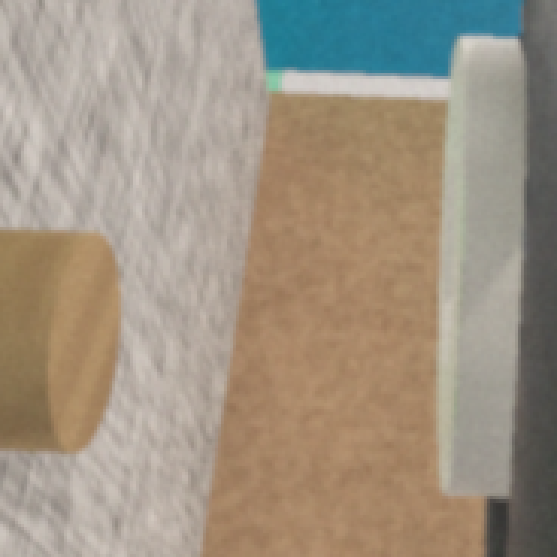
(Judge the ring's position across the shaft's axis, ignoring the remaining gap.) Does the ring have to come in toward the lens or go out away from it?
in
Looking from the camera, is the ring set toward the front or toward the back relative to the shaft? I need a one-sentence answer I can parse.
It is set toward the back.
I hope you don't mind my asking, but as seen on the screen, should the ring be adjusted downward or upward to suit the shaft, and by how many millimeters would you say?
Downward, 11.0 mm
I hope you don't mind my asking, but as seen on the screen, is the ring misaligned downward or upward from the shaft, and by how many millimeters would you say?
Upward, 11.0 mm
